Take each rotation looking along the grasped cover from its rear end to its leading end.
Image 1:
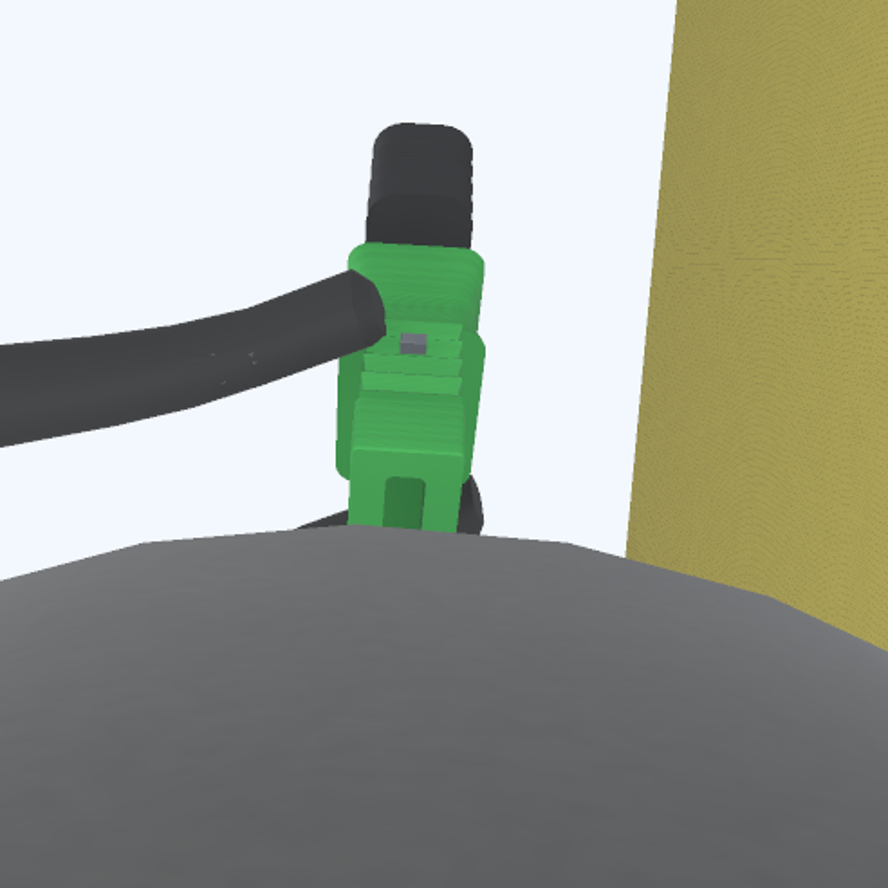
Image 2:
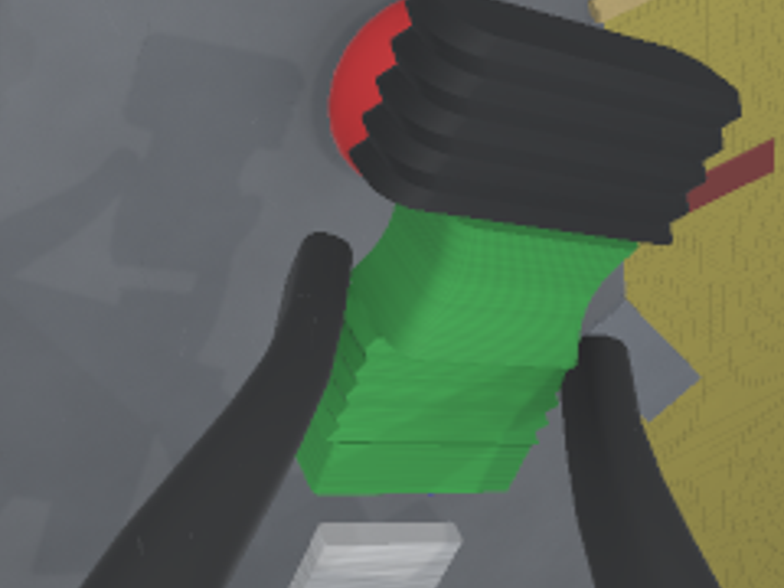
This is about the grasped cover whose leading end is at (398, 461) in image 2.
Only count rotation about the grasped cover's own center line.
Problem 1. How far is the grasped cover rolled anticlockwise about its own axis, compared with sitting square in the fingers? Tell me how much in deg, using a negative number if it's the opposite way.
+25
